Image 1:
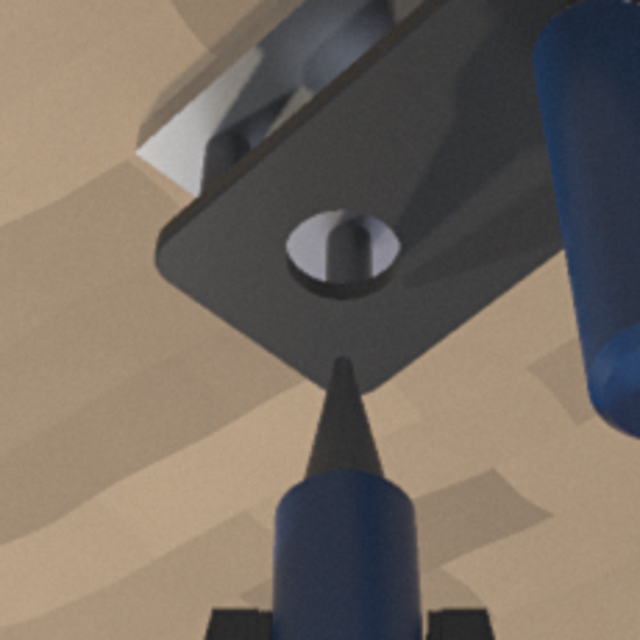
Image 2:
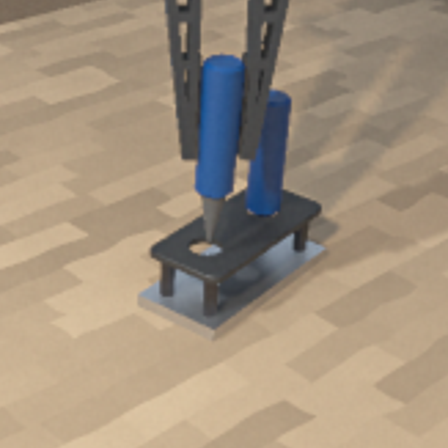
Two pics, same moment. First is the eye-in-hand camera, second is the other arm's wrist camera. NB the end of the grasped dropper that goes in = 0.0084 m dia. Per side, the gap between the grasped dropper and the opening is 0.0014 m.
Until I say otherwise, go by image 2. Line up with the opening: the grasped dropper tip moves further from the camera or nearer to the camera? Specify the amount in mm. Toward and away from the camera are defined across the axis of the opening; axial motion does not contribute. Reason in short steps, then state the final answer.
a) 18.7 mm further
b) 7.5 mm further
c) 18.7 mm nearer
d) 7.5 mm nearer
Image 2: leading end at [209, 240], opening at [205, 245]
Image 1: leading end at [342, 363], opening at [342, 256]
Let g be the gap along the axis, d the offset away from image 2's camera, and s the offset to the right in image 2
s ≈ 1.2 mm
In image 2 it looks 1.8 mm out along the axis: 0.86 g + 0.51 d = 1.8
In image 1 it looks 10.0 mm out along the axis: 0.65 g - 0.75 d + 0.11 s = 10.0
Solving: g = 6.5 mm, d = -7.5 mm
Final answer: b

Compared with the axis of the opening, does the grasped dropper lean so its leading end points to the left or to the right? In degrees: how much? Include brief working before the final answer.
Leading end at [209, 240]
50 mm back along its center line: [222, 89]
If it were straight, that would be at [219, 89]
The difference has a component of 2.8 px to the right
At about 3.48 px/mm, that's 2.8 / 3.48 = 0.8 mm
Its tail end leans asin(0.8 / 50) = 1° that way, so its leading end points to the left
Final answer: Left, 1°

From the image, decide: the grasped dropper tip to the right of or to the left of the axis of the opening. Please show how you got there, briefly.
Leading end at [209, 240], opening at [205, 245]
Gap along the axis ≈ 6.5 mm
Pushed straight in, it lands at [208, 258]
Its miss has a component of 3.6 px to the right
Scale that way ≈ 3.1 px/mm
Offset = 3.6 / 3.1 = 1.2 mm
Final answer: Right
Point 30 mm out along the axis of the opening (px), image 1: [341, 504]
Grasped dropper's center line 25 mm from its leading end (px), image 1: [346, 583]
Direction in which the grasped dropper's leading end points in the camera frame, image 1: [-0.02, -0.51, 0.86]
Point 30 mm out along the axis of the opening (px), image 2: [210, 161]
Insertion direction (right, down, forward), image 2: [-0.03, 0.79, 0.61]
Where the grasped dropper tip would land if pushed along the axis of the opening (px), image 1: [342, 315]
